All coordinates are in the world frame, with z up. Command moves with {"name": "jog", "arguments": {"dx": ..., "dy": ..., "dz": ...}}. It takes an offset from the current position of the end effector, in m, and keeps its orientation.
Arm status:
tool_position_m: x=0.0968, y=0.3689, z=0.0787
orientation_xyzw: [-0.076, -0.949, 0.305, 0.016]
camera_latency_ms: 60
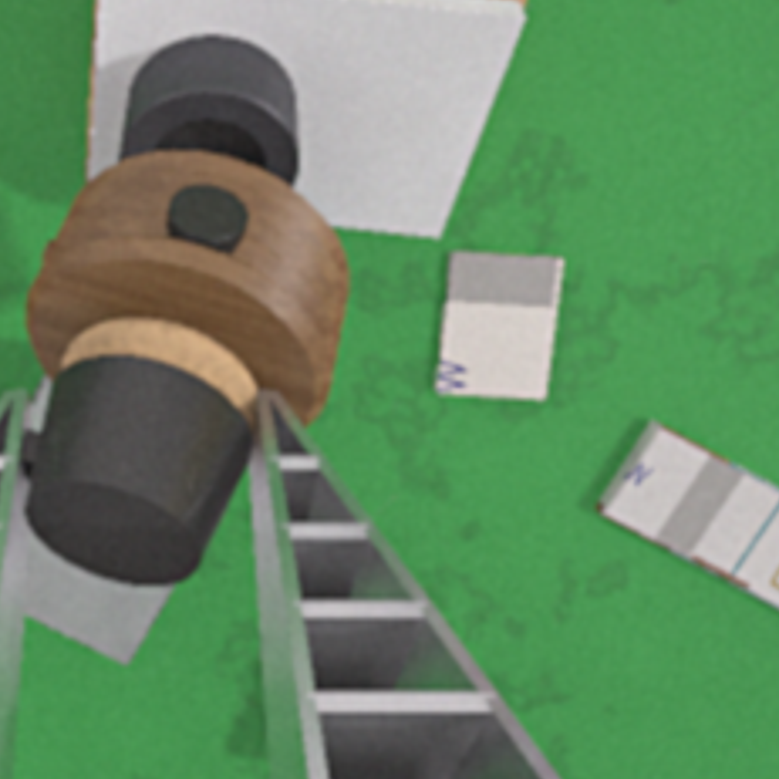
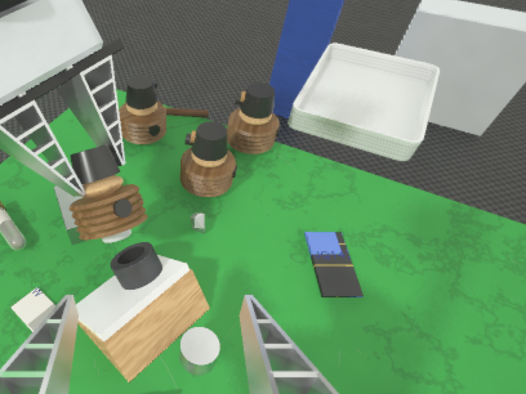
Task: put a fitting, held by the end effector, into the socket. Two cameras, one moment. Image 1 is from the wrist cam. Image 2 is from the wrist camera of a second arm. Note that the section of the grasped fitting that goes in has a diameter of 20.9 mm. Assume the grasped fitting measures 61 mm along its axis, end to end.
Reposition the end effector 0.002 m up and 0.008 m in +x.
{"name": "jog", "arguments": {"dx": 0.0080, "dy": 0.0000, "dz": 0.0020}}
